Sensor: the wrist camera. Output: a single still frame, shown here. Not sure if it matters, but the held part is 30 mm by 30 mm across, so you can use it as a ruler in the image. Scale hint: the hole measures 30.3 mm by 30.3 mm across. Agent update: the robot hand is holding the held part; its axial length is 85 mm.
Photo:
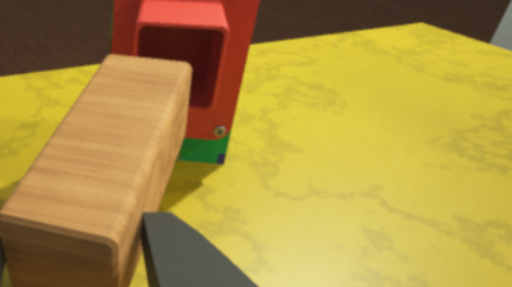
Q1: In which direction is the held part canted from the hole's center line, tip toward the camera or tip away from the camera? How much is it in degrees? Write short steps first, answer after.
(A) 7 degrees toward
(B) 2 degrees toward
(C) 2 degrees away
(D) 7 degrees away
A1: Tip at (146, 96)
50 mm back along its center line: (102, 183)
If it were straight, that would be at (137, 169)
The difference has a component of 17.7 px away from the camera
At about 2.99 px/mm, that's 17.7 / 2.99 = 5.9 mm
Its rear end leans asin(5.9 / 50) = 7° that way, so its tip points toward the camera
=> A

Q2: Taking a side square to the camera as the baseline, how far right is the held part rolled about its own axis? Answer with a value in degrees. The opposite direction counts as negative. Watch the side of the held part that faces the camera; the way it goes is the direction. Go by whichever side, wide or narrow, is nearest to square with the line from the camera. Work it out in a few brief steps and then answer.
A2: Across its tip, its midline runs from (109, 91) to (185, 101)
Square to the camera, that would run from (111, 78) to (181, 113)
So it's rolled about 22° left
=> -22

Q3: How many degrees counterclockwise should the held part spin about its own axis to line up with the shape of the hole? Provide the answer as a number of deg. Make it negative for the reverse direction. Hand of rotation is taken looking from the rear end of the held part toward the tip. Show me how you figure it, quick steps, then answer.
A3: Across its tip, its midline runs from (109, 91) to (185, 101)
Matched to the hole, that would run from (109, 89) to (185, 102)
So it's rolled about 3° counterclockwise
=> -3

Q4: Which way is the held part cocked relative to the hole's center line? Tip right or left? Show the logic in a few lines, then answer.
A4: Tip at (146, 96)
50 mm back along its center line: (102, 183)
If it were straight, that would be at (137, 169)
The difference has a component of 35.1 px left
At about 3.56 px/mm, that's 35.1 / 3.56 = 9.9 mm
Its rear end leans asin(9.9 / 50) = 11° that way, so its tip points right
=> Right

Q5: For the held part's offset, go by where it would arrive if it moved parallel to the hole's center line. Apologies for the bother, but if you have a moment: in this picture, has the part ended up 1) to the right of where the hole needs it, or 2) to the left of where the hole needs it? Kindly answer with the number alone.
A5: 2

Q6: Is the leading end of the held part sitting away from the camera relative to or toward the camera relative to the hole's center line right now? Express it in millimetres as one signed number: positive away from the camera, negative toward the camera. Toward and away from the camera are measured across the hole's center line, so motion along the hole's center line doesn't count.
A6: 4.3

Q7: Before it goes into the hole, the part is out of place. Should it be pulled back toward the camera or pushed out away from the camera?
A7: Pulled back
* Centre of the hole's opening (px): (176, 68)
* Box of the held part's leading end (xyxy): [108, 55, 189, 134]
